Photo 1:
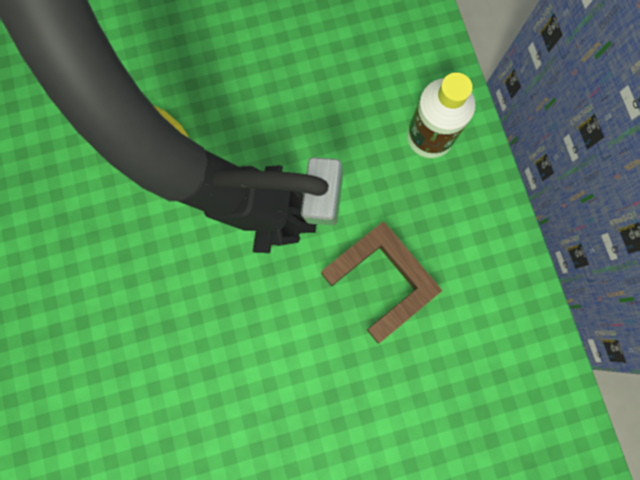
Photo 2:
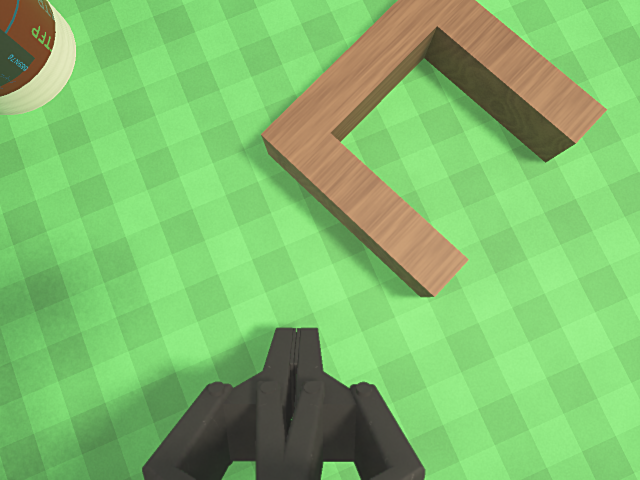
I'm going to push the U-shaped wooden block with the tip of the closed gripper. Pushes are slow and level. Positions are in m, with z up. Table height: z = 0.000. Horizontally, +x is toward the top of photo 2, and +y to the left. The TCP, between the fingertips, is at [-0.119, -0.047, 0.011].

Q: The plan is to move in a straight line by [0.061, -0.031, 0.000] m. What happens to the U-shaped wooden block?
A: It slides along with almost no turn.

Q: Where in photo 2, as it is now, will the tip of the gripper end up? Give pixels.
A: [378, 191]

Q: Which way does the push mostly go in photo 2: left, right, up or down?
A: up

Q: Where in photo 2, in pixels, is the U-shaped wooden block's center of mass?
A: [410, 119]
